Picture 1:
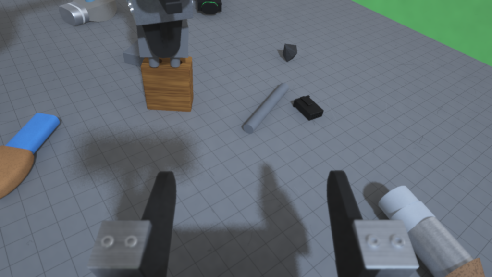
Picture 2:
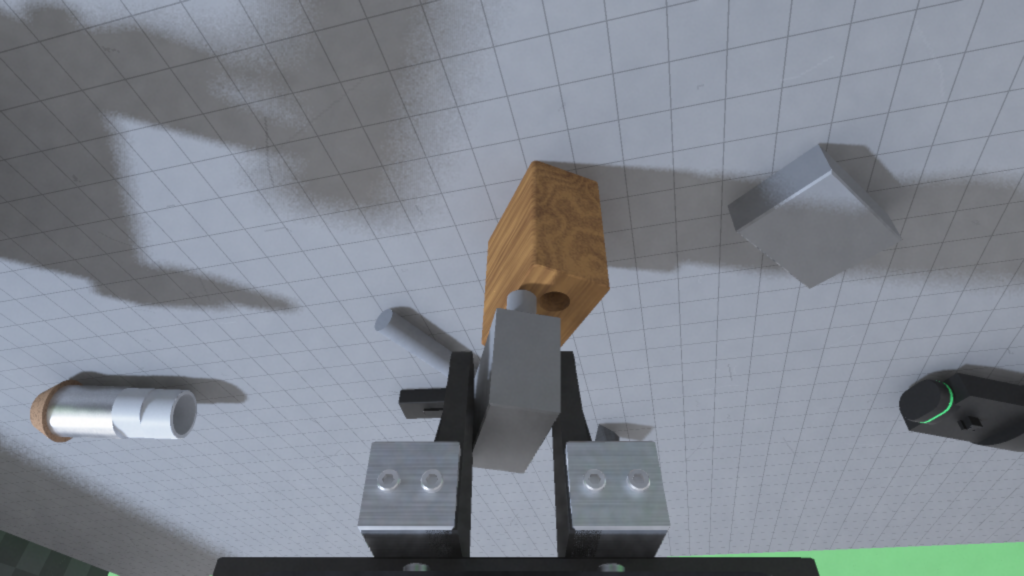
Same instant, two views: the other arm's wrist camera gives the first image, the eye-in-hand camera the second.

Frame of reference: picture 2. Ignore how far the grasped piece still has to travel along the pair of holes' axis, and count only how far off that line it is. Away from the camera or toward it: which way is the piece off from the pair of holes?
toward

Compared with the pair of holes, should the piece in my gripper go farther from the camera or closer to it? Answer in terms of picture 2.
It should go farther from the camera.

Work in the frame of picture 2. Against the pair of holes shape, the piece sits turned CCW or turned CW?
CCW

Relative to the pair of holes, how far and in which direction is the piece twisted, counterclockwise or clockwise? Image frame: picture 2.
It's twisted 11° counterclockwise.

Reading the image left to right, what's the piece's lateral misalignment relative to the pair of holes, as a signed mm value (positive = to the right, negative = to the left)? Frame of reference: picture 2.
-7.1 mm

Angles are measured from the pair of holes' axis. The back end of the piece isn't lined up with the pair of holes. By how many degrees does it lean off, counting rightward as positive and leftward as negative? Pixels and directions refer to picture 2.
-2°

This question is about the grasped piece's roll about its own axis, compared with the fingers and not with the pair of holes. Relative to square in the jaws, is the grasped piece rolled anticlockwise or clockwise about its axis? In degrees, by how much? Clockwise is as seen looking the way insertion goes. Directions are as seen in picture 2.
Clockwise, 12 degrees

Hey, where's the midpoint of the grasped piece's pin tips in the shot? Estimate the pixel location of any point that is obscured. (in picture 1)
[164, 65]

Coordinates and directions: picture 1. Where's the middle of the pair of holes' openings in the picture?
[167, 61]

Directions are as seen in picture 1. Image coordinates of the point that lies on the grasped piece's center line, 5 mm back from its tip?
[164, 59]

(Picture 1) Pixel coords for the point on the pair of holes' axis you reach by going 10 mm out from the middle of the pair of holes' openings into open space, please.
[166, 50]

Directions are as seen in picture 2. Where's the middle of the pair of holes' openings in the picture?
[541, 318]

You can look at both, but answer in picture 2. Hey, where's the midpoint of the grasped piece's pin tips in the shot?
[515, 314]

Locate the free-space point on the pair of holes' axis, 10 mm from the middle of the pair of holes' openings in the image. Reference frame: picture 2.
[542, 348]

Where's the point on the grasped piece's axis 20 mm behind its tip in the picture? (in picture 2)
[512, 379]

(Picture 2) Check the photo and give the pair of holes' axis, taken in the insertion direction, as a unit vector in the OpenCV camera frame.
[0.03, -0.76, 0.65]

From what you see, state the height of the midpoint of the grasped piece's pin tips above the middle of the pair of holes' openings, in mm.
1.5 mm

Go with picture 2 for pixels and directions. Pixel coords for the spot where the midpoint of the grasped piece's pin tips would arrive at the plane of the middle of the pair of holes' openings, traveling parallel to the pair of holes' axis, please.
[515, 310]

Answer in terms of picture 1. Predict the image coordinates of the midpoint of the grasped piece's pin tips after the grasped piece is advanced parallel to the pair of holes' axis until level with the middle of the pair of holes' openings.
[165, 66]
